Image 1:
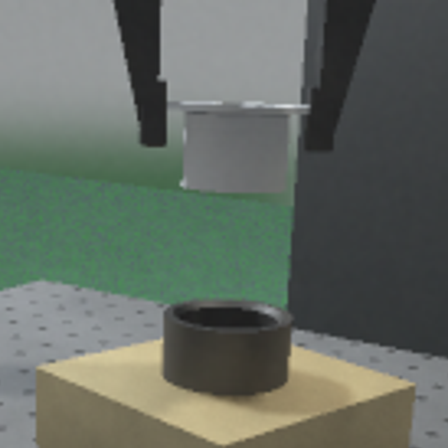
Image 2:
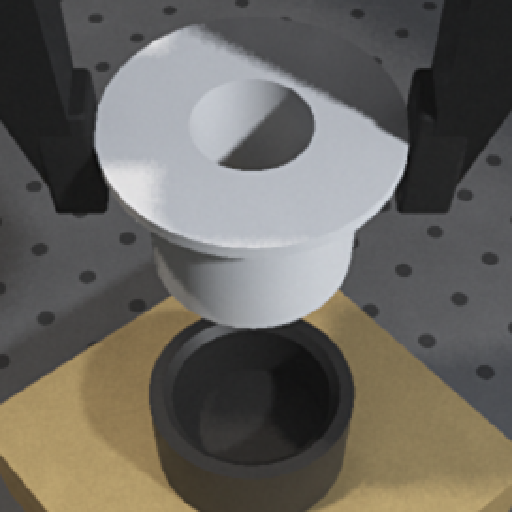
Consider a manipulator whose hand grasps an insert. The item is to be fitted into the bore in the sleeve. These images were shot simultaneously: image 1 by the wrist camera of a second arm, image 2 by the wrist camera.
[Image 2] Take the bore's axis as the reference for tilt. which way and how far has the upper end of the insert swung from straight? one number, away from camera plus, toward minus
-3°
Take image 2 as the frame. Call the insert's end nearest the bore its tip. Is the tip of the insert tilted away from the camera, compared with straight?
Yes
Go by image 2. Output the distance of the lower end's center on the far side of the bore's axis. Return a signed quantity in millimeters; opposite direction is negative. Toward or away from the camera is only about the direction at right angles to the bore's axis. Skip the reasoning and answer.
0
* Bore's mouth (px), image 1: (228,314)
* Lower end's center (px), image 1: (233,187)
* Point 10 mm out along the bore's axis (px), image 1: (229,283)
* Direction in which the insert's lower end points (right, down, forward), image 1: [-0.04, 0.95, 0.31]
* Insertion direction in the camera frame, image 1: [-0.04, 0.93, 0.36]
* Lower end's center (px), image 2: (252,246)
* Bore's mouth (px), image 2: (251,388)
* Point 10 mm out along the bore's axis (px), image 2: (251,359)
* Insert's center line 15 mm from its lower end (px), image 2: (252,177)
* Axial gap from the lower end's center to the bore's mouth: 40 mm
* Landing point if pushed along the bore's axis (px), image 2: (252,388)
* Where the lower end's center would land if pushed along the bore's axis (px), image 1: (227,314)
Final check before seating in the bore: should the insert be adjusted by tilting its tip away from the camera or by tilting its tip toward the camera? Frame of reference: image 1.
It should be adjusted by tilting its tip 3° away from the camera.
